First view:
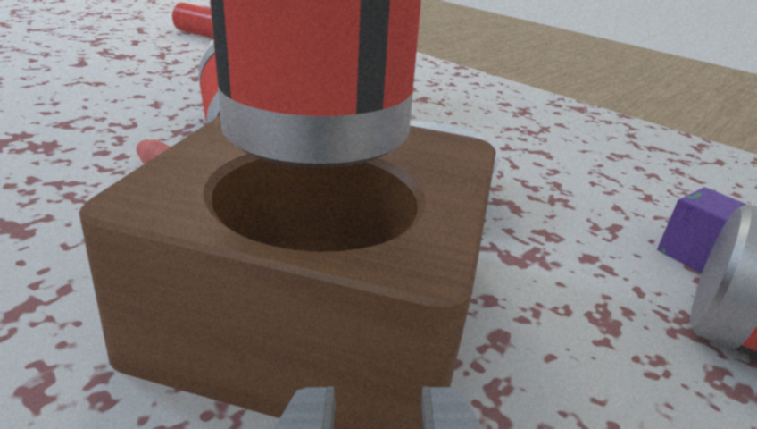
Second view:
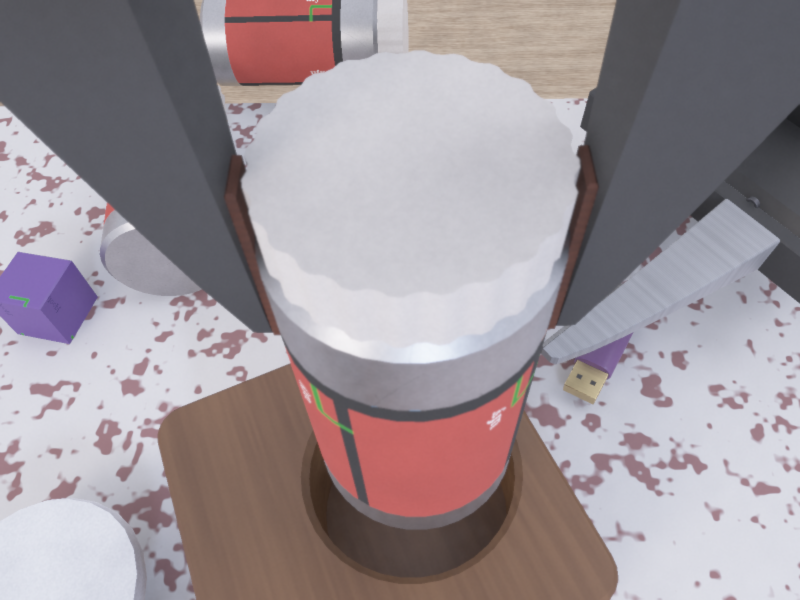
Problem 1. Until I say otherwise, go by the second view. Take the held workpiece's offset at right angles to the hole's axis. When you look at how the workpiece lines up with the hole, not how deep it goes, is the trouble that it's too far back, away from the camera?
Yes
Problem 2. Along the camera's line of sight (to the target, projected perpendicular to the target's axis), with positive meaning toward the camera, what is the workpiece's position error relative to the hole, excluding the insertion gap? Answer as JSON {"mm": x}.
{"mm": -0.7}
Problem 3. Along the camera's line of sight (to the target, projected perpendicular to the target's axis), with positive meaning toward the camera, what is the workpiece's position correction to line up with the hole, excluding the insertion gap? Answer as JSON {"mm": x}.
{"mm": 0.7}
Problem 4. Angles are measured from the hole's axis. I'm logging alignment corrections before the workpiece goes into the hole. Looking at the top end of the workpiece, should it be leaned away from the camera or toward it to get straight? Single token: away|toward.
away
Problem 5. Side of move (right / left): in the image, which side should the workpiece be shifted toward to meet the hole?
Left
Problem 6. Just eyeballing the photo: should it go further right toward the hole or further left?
It should go further left.
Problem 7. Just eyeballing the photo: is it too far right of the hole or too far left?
It's too far right.
